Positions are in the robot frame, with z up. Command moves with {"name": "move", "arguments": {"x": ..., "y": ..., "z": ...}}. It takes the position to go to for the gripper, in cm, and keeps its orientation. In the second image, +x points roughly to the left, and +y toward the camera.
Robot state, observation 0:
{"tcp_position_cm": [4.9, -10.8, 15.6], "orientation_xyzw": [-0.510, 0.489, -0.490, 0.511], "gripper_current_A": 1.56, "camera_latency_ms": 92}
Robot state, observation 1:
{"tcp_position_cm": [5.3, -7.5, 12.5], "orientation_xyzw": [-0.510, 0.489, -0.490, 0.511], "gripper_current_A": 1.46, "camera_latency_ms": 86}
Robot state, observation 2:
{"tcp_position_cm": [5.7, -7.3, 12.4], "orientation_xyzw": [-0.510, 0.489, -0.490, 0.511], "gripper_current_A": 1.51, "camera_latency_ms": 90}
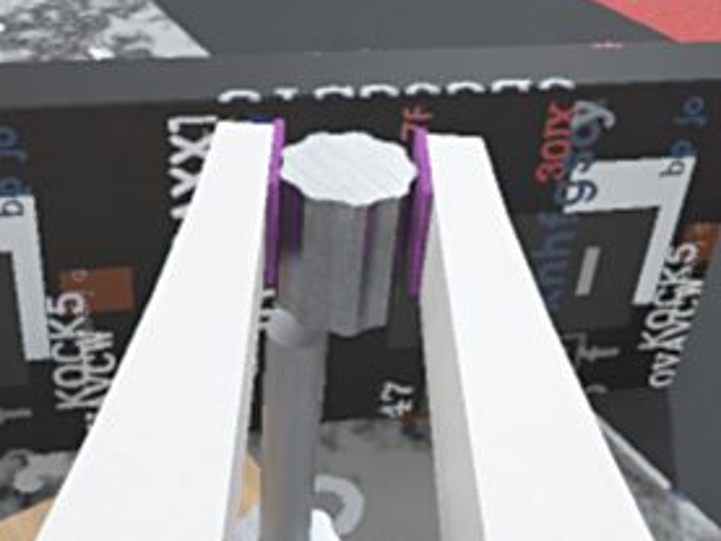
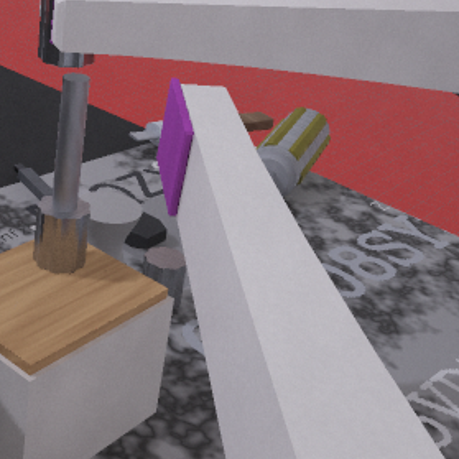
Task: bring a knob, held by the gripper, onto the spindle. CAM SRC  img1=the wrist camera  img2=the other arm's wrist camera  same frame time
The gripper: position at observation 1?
[5.3, -7.5, 12.5]
